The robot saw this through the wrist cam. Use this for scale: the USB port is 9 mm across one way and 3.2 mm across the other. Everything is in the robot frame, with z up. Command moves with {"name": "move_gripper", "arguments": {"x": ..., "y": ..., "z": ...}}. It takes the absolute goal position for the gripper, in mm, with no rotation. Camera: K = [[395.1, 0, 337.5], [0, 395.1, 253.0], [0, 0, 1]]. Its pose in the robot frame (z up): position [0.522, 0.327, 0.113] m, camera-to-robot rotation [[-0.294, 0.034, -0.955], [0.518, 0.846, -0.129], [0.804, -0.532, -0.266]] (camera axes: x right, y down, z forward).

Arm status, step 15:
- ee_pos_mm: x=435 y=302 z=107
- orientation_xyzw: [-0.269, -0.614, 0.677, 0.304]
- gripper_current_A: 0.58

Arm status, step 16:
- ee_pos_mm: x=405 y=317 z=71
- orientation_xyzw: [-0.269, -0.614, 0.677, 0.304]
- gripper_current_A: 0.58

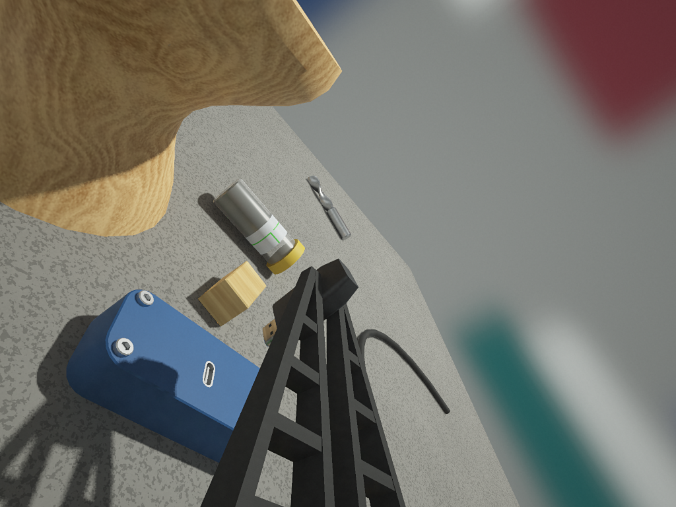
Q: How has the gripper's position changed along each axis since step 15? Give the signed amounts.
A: x=-30 y=15 z=-36

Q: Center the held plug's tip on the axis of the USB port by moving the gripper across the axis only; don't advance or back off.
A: {"name": "move_gripper", "arguments": {"x": 399, "y": 317, "z": 71}}
